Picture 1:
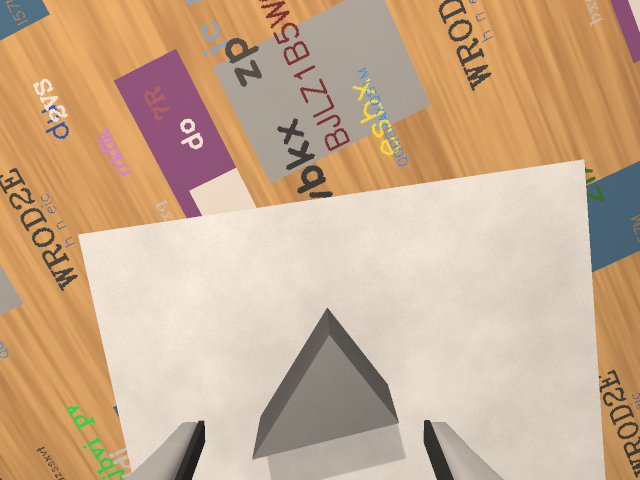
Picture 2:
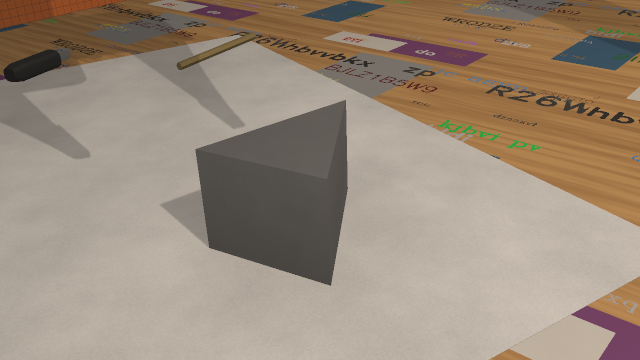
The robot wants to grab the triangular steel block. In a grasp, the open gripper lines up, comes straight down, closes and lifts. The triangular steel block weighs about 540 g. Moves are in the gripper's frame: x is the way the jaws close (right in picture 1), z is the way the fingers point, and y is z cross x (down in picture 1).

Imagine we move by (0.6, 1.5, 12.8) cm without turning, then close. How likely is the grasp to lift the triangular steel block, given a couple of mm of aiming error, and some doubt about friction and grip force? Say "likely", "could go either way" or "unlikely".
unlikely

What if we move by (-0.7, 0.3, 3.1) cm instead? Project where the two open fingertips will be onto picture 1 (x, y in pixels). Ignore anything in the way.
(200, 391) and (382, 391)

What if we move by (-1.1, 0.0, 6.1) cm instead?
(207, 346) and (363, 346)

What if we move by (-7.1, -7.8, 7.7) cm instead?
(44, 129) and (200, 130)

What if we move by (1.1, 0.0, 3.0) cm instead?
(258, 382) and (440, 382)

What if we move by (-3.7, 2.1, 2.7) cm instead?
(103, 449) and (286, 449)

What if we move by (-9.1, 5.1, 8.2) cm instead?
(26, 446) and (164, 445)
